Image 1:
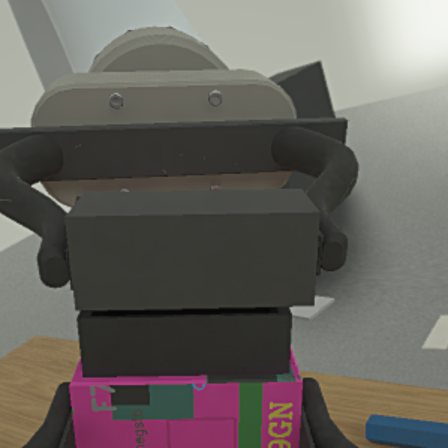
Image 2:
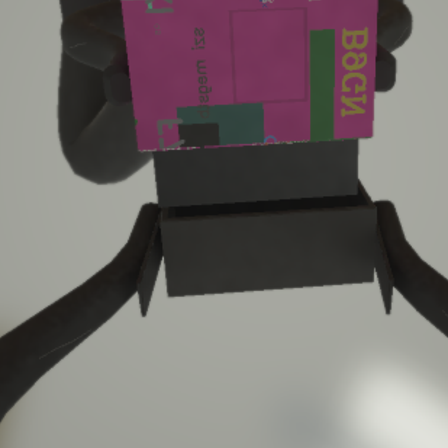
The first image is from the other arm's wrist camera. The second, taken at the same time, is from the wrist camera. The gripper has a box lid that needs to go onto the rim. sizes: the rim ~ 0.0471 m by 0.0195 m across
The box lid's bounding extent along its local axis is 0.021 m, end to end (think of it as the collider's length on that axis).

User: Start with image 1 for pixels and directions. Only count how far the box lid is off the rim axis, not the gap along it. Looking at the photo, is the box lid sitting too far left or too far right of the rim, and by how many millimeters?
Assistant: Too far right, 2 mm
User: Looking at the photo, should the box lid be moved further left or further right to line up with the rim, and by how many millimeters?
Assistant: Further left, 2 mm
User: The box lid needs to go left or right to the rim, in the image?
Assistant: Left
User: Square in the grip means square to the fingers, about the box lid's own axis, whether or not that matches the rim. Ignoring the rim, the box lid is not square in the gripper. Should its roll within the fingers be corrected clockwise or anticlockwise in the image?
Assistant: Anticlockwise
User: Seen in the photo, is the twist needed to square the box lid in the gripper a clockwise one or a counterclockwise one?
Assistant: It's a counterclockwise twist.
